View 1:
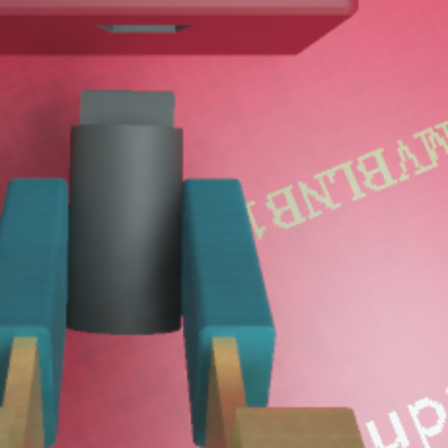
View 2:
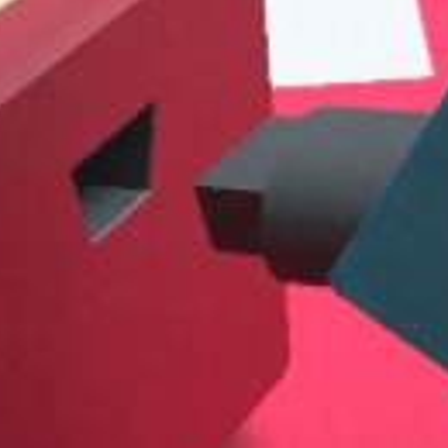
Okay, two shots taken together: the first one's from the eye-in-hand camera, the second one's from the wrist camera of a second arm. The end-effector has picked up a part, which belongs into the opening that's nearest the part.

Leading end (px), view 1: (127, 91)
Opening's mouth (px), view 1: (144, 28)
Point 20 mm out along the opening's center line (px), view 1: (144, 141)
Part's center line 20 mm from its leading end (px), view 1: (125, 206)
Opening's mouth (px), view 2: (118, 175)
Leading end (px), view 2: (235, 186)
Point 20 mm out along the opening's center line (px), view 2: (352, 194)
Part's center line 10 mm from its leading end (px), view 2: (354, 197)
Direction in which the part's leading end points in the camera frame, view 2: [-0.88, -0.06, 0.46]
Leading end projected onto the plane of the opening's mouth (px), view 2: (103, 176)
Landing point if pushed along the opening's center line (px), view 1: (127, 27)
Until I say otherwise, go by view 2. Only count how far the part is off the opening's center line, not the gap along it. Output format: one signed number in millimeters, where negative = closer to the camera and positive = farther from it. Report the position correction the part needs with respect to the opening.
3.1
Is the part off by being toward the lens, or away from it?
Toward the lens, 3.1 mm.
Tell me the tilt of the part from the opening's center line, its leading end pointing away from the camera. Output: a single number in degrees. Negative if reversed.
1
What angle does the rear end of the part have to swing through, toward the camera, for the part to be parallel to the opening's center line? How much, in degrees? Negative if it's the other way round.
-1
